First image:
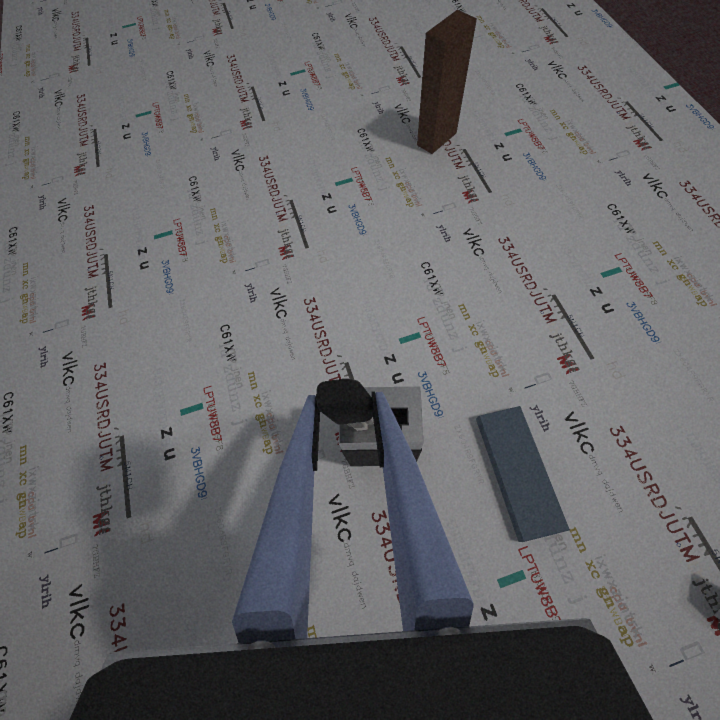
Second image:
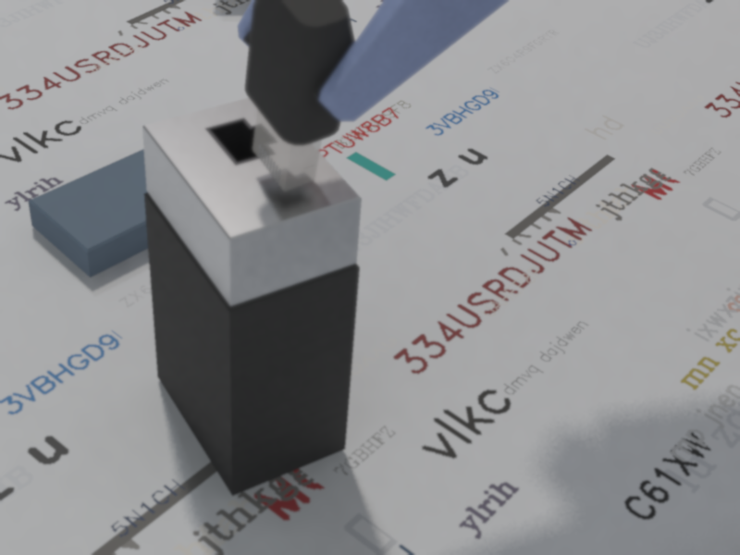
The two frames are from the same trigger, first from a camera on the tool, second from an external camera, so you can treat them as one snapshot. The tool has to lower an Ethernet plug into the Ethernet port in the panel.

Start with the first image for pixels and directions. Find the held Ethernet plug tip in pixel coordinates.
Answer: (361, 418)
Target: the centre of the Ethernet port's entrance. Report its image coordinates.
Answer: (393, 416)
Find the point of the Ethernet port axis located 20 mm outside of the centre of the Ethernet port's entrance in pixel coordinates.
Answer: (394, 404)
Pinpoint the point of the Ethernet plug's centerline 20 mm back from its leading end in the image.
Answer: (349, 406)
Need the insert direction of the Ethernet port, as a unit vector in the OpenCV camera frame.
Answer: [0.06, 0.39, 0.92]
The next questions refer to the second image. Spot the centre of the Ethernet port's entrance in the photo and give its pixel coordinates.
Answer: (240, 141)
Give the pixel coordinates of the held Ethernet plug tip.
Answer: (283, 166)
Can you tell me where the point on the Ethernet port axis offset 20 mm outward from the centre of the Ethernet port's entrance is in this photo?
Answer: (239, 52)
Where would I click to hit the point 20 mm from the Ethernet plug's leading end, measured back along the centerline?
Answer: (294, 87)
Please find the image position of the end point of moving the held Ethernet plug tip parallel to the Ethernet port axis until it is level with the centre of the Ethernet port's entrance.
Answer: (283, 180)
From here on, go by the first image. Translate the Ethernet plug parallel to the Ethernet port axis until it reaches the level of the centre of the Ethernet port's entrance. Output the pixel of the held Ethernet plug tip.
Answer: (362, 420)
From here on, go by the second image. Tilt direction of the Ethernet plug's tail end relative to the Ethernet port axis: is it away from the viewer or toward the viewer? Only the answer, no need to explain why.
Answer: toward
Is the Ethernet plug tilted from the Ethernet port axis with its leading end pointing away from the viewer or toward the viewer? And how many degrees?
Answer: 10.5 degrees away
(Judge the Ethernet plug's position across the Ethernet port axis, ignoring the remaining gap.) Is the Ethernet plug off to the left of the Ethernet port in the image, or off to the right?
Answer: It's off to the right.
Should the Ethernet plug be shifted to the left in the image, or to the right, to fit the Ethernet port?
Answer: It should be shifted to the left.
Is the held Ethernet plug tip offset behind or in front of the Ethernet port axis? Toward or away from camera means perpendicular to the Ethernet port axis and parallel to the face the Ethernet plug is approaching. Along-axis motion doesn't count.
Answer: in front
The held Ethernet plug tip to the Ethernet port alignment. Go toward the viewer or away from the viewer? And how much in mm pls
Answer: 12.4 mm away
